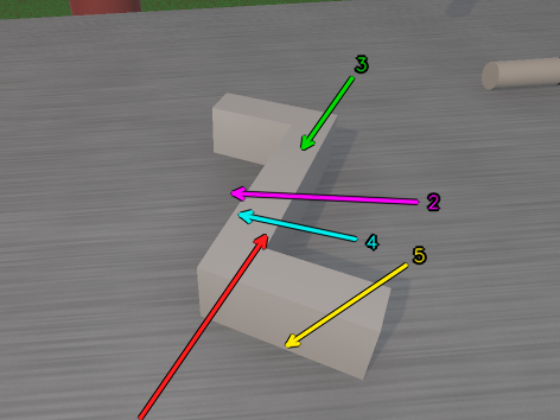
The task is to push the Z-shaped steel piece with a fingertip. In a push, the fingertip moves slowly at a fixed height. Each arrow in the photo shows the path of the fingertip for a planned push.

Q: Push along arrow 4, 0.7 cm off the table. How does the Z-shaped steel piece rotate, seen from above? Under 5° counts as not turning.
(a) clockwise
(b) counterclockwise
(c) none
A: a
